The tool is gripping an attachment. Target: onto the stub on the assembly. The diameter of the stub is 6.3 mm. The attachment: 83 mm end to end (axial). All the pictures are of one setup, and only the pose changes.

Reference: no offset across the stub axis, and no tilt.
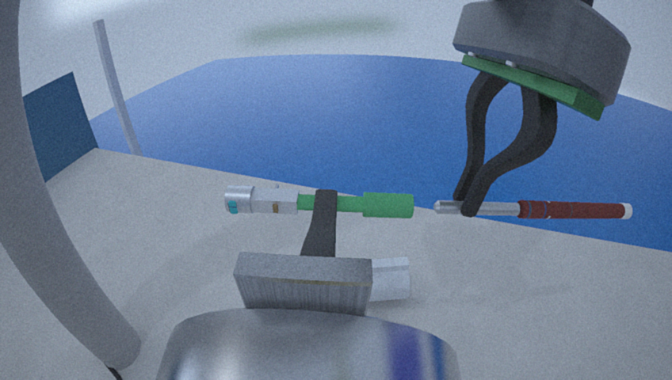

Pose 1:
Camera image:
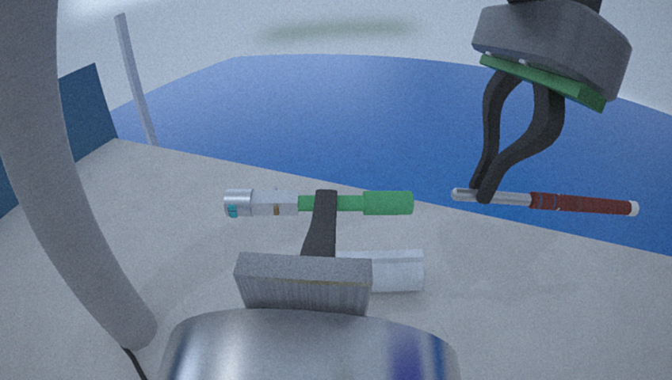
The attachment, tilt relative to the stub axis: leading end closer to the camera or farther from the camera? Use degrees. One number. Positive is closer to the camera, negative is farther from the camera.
-5.8
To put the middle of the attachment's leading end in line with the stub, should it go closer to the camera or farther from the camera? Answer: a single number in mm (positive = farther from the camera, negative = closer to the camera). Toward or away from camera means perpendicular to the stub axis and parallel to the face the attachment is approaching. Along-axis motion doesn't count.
7
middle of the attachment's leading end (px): (410, 202)
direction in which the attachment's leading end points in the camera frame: [1.00, 0.00, 0.04]

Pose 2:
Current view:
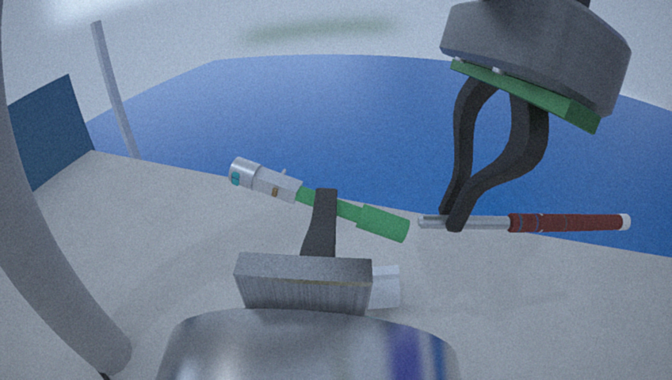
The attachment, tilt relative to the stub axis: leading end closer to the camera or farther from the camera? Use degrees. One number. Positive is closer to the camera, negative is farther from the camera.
1.5
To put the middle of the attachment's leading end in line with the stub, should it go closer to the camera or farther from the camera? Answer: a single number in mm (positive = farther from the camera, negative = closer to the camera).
-4
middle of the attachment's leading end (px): (405, 231)
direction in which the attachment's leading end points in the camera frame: [0.94, 0.34, -0.07]

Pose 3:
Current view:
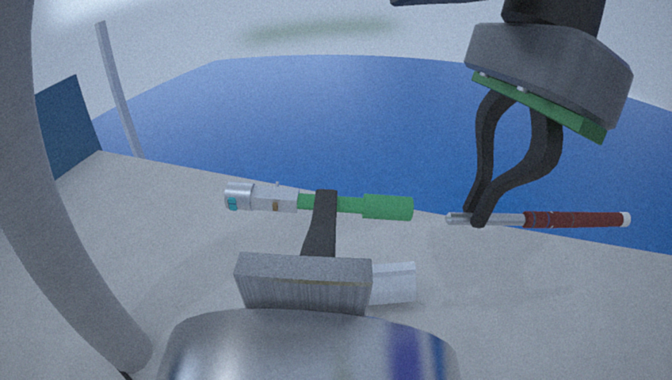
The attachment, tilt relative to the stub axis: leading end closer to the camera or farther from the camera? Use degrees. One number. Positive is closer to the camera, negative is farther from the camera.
-0.9
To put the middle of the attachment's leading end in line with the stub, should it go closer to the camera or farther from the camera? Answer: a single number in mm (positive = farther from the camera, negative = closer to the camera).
7
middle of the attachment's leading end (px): (410, 209)
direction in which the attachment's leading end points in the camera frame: [1.00, 0.08, 0.00]

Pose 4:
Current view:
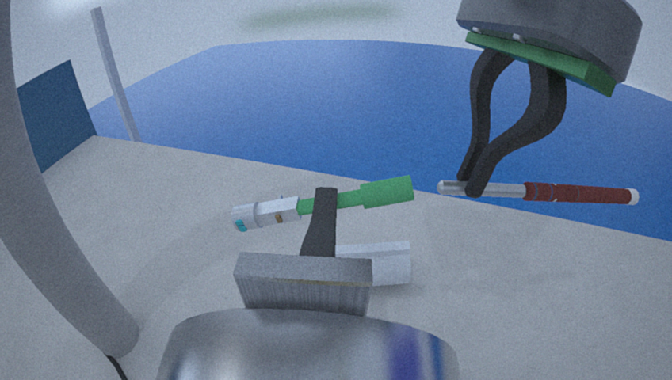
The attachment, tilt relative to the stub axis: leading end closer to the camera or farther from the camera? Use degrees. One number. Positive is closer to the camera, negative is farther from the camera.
10.9
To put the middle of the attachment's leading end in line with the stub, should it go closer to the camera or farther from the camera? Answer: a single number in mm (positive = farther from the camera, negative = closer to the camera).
2
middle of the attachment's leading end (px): (412, 187)
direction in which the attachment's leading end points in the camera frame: [0.96, -0.18, -0.20]

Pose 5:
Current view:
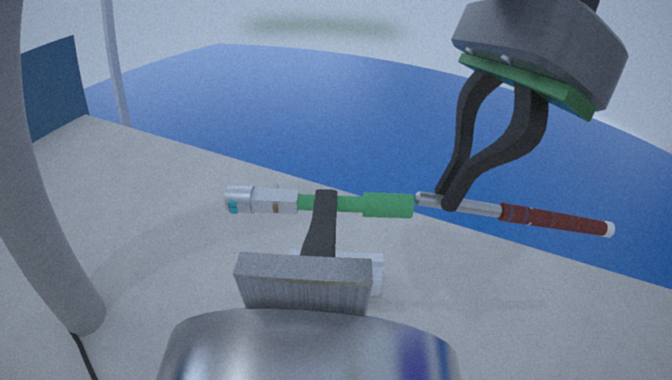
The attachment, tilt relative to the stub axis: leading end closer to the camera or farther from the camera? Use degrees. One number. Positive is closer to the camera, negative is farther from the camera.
2.8
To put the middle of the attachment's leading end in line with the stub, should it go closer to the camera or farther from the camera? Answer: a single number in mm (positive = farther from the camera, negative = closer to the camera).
0
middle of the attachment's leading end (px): (411, 206)
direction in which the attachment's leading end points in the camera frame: [1.00, 0.04, -0.01]

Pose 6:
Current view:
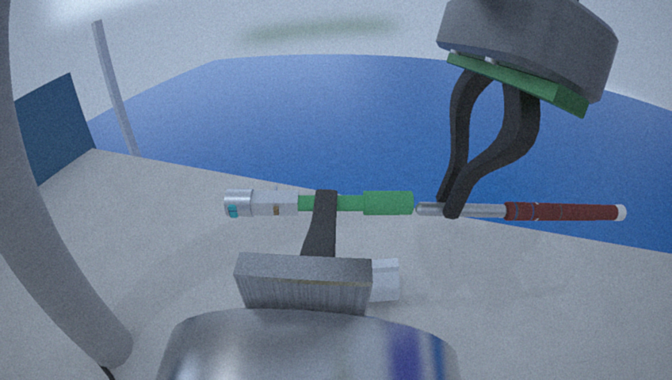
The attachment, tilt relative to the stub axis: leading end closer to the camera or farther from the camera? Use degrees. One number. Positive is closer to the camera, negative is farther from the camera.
-2.3
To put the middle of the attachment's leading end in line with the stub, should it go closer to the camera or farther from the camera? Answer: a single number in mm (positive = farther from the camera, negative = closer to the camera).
-3
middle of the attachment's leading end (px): (411, 202)
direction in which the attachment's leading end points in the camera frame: [1.00, 0.00, 0.03]

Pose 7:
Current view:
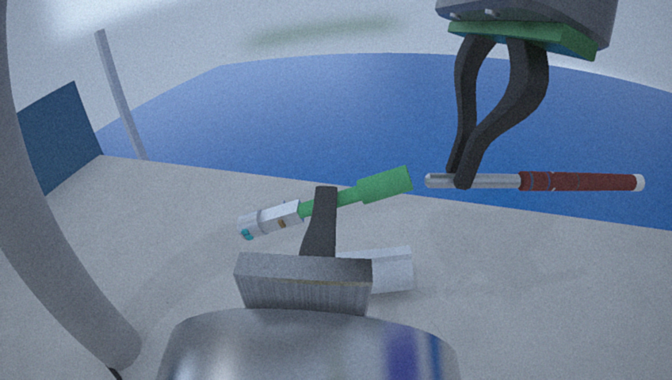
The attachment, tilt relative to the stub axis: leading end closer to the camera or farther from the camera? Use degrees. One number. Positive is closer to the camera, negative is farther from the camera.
13.2
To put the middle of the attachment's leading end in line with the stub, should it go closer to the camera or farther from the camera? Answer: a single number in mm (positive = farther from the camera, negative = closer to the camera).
0
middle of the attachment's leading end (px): (409, 177)
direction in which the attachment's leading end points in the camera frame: [0.92, -0.29, -0.27]
